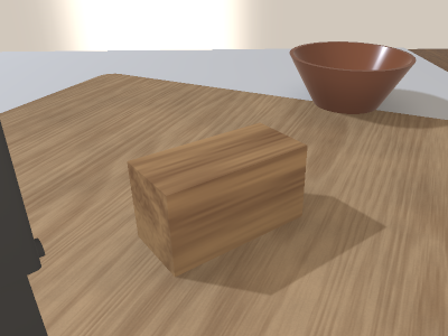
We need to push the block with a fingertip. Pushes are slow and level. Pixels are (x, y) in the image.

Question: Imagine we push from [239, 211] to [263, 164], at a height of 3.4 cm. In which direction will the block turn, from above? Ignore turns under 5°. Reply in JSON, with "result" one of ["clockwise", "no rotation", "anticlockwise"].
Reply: {"result": "anticlockwise"}
